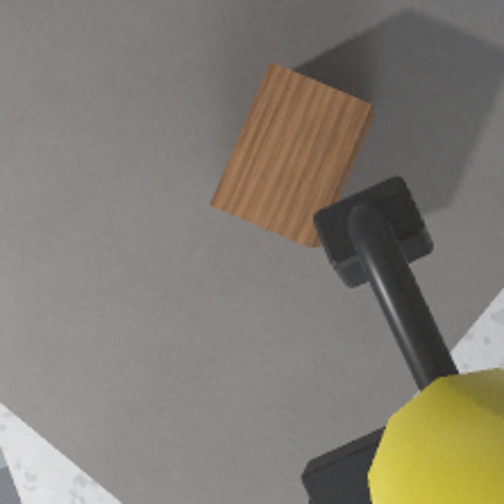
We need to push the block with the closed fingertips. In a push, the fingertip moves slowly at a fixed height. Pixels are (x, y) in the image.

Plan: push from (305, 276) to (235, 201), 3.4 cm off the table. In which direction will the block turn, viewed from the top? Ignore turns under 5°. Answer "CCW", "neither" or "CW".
CW
